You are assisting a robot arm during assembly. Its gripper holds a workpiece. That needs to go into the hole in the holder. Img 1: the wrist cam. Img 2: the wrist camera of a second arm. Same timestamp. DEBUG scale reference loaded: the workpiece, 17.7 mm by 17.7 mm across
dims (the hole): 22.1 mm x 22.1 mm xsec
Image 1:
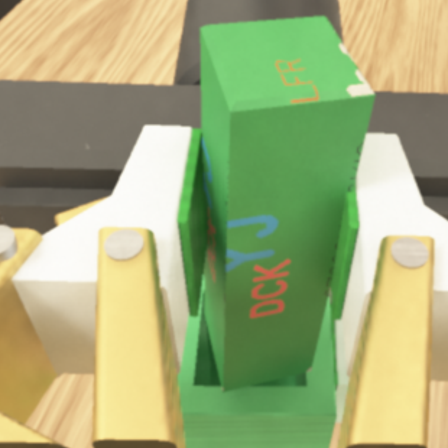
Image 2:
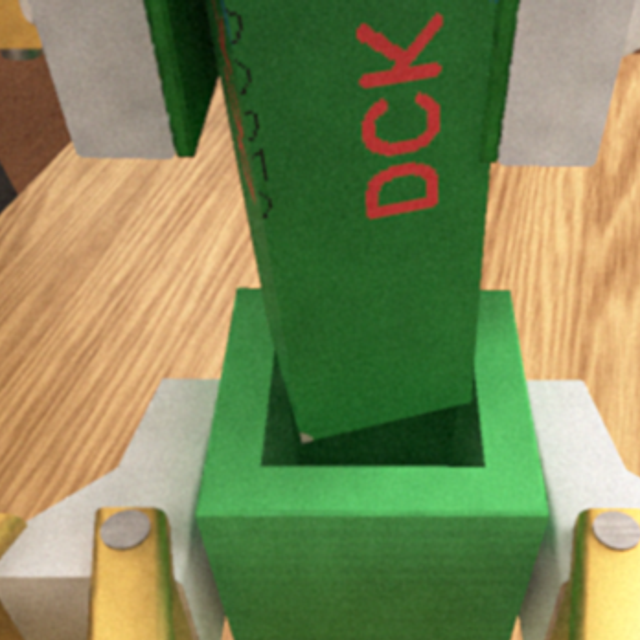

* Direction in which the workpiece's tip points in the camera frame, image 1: [-0.09, 0.71, 0.70]
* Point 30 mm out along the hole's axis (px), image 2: (374, 118)
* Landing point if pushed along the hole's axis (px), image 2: (365, 371)
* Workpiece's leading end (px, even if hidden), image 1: (256, 343)
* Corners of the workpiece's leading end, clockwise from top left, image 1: (209, 318), (282, 303), (305, 370), (226, 389)
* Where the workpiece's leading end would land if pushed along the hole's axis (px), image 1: (256, 344)
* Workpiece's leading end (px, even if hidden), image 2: (365, 367)
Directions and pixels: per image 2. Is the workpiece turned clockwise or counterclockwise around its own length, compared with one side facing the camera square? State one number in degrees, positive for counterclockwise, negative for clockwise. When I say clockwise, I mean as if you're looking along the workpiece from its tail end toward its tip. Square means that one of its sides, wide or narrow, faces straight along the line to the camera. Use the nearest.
+13
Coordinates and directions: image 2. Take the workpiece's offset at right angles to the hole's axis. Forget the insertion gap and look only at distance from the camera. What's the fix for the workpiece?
Move it toward the camera.
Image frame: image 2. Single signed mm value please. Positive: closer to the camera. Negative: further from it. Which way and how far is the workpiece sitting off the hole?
-2
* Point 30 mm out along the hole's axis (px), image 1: (252, 245)
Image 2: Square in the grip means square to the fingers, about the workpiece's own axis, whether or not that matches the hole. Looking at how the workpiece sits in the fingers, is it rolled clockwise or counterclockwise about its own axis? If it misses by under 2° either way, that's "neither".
Counterclockwise
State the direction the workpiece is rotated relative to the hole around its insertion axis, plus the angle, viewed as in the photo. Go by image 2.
counterclockwise, 16°
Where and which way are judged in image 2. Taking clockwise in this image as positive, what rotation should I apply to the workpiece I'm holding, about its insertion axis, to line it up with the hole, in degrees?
+16°
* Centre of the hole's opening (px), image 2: (373, 385)
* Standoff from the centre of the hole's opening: 1 mm
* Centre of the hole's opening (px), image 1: (252, 335)
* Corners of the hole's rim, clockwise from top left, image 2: (278, 316), (468, 317), (485, 467), (260, 466)
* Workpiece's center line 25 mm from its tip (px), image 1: (263, 270)
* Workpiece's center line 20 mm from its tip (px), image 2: (354, 209)
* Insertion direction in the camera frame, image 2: [-0.02, 0.64, 0.77]
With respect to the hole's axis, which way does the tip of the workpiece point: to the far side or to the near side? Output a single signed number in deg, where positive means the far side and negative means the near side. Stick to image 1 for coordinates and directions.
0
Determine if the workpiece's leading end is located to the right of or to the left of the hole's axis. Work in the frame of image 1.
Right
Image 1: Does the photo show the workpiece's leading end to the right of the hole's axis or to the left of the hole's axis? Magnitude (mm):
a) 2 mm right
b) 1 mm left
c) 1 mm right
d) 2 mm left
c
